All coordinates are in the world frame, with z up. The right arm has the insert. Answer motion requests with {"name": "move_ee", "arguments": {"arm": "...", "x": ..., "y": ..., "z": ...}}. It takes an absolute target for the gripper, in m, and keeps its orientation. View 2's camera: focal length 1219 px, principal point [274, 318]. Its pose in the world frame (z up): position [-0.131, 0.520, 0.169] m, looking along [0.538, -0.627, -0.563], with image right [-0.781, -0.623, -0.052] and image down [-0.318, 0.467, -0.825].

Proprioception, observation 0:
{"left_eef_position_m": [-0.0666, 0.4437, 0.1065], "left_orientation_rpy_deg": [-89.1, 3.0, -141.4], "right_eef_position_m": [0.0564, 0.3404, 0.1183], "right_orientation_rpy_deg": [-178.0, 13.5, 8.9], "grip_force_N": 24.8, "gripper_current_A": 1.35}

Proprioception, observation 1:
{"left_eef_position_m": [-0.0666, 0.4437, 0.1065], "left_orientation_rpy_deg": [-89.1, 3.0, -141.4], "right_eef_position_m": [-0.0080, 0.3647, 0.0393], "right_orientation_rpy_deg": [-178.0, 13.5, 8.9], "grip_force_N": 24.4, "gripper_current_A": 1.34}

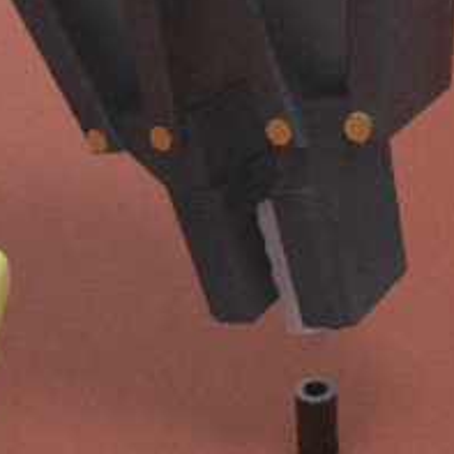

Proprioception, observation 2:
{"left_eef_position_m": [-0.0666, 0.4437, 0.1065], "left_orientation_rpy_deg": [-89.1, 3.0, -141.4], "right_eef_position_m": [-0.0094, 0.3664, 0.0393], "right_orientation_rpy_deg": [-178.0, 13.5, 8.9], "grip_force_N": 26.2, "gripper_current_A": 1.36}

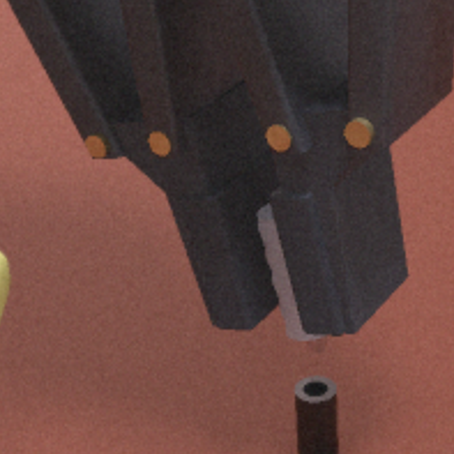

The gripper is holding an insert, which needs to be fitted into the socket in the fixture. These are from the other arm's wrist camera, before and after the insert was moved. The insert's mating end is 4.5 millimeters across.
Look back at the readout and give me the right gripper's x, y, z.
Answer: [-0.0094, 0.3664, 0.0393]
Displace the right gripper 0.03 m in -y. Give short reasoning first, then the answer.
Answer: Now at [-0.0094, 0.3664, 0.0393]
Move by [0.0000, -0.0300, 0.0000]
x: -0.0094 + 0.0000 = -0.0094
y: 0.3664 - 0.0300 = 0.3364
z: 0.0393 + 0.0000 = 0.0393
Answer: {"name": "move_ee", "arguments": {"arm": "right", "x": -0.0094, "y": 0.3364, "z": 0.0393}}
